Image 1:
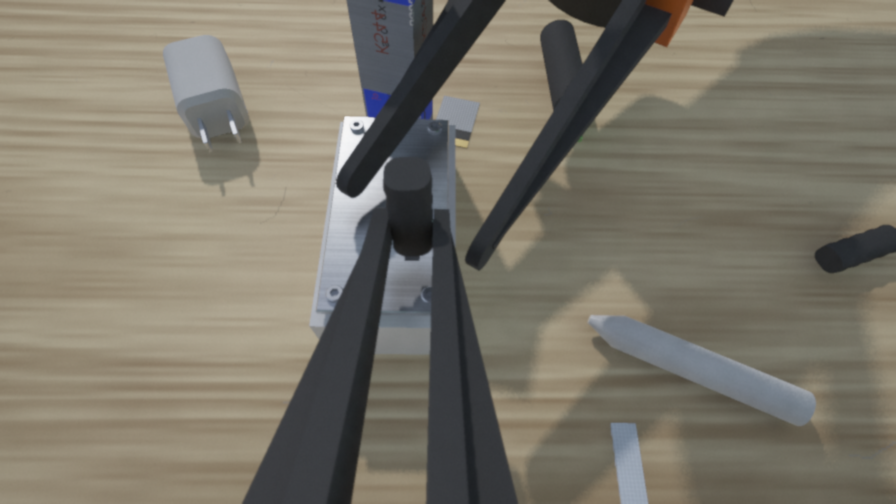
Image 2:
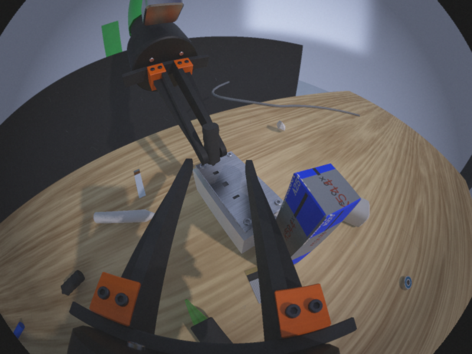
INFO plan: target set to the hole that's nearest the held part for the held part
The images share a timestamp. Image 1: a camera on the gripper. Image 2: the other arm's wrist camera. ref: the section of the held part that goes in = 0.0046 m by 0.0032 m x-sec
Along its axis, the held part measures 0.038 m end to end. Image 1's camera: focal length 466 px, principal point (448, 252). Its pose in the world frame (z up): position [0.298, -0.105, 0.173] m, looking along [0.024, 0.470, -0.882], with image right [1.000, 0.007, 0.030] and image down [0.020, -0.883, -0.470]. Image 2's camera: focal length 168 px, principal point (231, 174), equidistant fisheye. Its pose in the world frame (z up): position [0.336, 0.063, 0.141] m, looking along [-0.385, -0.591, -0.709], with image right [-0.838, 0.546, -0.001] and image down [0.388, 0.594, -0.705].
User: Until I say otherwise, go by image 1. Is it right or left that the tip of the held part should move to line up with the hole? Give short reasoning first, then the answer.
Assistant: Lower end at (414, 250), hole at (412, 256)
Gap along the axis ≈ 7.9 mm
Pushed straight in, it lands at (414, 261)
Its miss has a component of 2.2 px right
Scale that way ≈ 3.05 px/mm
Offset = 2.2 / 3.05 = 0.7 mm
So: left
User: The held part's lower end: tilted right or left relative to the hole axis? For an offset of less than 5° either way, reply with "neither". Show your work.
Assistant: Lower end at (414, 250)
30 mm back along its center line: (408, 194)
If it were straight, that would be at (410, 194)
The difference has a component of 1.3 px left
At about 3.92 px/mm, that's 1.3 / 3.92 = 0.3 mm
Its top leans asin(0.3 / 30) = 1° that way, so its lower end points right
So: neither
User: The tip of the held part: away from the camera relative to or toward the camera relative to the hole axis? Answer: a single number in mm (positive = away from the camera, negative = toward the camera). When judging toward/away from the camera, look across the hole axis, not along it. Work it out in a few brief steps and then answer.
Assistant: Image 1: lower end at (414, 250), hole at (412, 256)
Image 2: lower end at (213, 165), hole at (215, 172)
Let g be the gap along the axis, d the offset away from image 1's camera, and s the offset to the right in image 1
s ≈ 0.7 mm
In image 1 it looks 1.8 mm out along the axis: 0.46 g + 0.89 d = 1.8
In image 2 it looks 6.7 mm out along the axis: 0.72 g - 0.59 d - 0.37 s = 6.7
Solving: g = 8.0 mm, d = -2.1 mm
So: -2.1
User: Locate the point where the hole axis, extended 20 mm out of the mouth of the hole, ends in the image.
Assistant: (409, 224)
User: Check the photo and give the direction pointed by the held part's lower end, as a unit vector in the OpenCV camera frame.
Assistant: [-0.02, 0.48, 0.88]
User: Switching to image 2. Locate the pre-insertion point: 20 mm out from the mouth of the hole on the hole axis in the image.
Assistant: (214, 155)
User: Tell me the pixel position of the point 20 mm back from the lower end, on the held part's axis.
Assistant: (211, 146)
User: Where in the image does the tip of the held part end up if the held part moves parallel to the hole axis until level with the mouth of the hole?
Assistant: (213, 171)
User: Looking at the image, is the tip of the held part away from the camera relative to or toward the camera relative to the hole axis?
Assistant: away
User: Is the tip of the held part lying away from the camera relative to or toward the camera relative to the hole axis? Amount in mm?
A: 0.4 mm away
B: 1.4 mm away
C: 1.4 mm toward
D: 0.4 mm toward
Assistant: B
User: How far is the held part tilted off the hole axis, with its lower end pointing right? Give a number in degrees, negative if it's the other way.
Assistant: -1
